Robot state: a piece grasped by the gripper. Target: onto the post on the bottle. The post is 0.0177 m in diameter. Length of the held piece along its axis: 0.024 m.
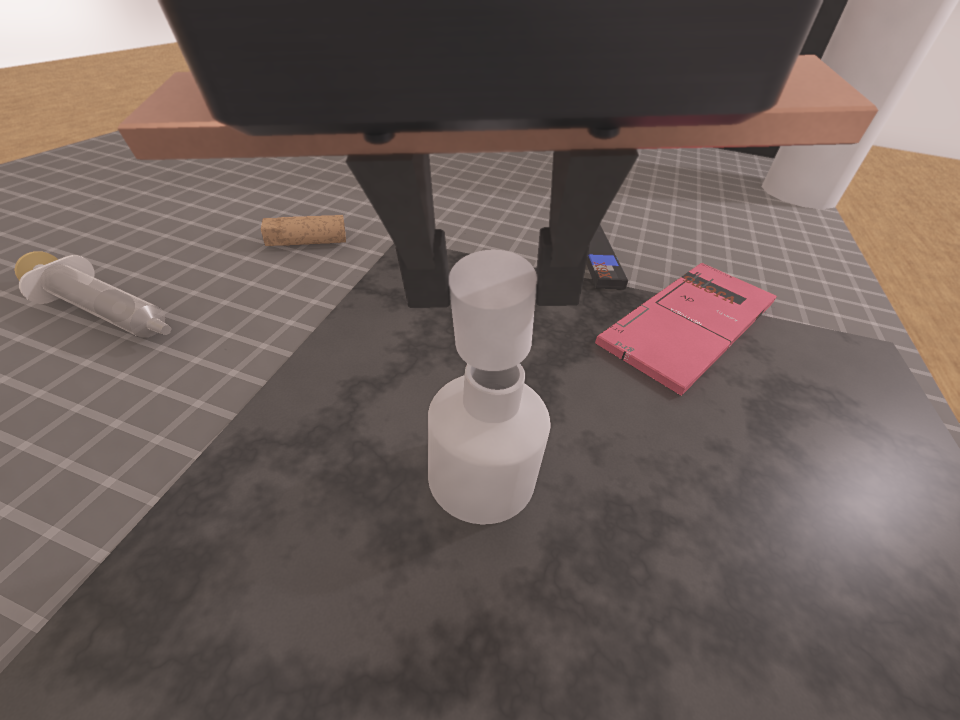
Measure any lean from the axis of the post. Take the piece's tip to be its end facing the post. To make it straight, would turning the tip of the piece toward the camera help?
Yes
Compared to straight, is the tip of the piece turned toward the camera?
No
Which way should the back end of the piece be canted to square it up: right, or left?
It should be canted right.
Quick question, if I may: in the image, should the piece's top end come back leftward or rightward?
It should come back 5° rightward.
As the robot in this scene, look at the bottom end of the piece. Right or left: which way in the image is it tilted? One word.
right
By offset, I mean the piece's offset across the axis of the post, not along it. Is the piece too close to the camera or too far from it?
Too far
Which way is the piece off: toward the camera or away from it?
Away from the camera, 1 mm.
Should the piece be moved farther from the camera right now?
No
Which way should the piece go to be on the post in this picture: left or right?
right
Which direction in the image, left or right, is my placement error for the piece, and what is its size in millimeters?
Left, 2 mm
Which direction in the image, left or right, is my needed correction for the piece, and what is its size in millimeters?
Right, 2 mm
